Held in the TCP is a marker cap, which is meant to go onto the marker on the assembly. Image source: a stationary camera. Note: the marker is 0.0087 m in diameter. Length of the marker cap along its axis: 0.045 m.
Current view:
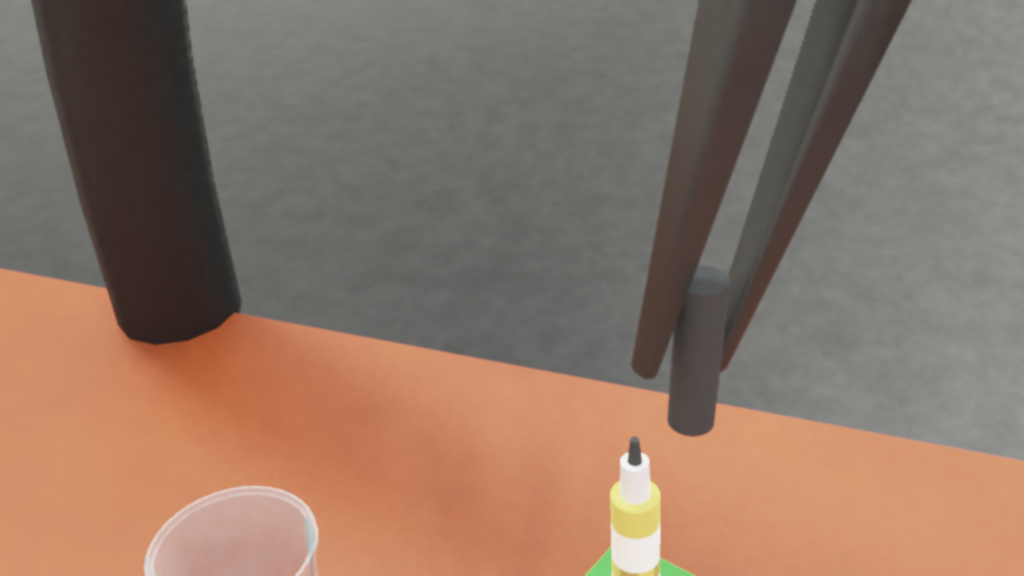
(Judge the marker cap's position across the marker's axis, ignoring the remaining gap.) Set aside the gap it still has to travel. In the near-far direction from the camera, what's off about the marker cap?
It's too near the camera.
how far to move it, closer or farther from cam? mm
farther, 4.9 mm
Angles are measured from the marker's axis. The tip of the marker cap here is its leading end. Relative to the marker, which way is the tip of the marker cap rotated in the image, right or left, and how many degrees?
Left, 3 degrees
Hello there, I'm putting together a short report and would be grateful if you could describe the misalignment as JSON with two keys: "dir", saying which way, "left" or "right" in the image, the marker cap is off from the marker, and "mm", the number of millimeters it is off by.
{"dir": "right", "mm": 14.9}
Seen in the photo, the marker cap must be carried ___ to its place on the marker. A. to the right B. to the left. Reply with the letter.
B
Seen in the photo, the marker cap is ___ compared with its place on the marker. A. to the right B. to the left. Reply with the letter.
A
